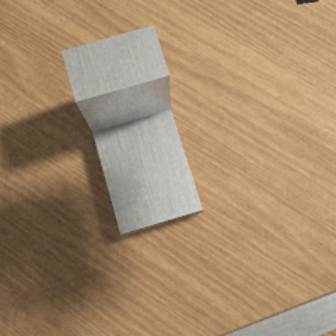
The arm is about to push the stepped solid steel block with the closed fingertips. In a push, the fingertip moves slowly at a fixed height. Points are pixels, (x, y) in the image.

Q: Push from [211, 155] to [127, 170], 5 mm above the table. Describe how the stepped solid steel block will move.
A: It slides, and turns clockwise by about 45° (seen from above).
